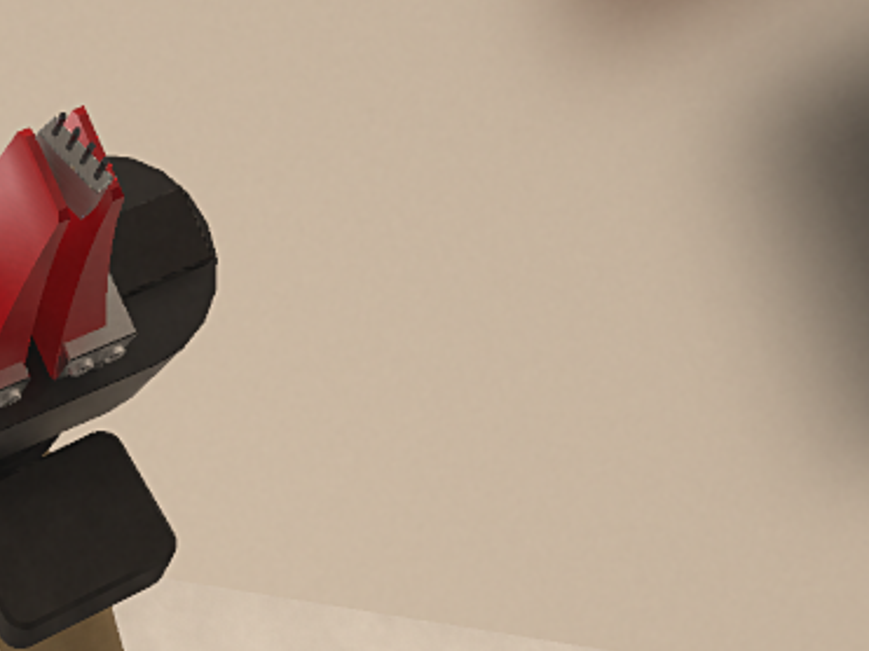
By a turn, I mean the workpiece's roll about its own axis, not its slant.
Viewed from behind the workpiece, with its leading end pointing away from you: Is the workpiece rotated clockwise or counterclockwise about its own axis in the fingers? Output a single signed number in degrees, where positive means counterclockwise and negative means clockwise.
-21
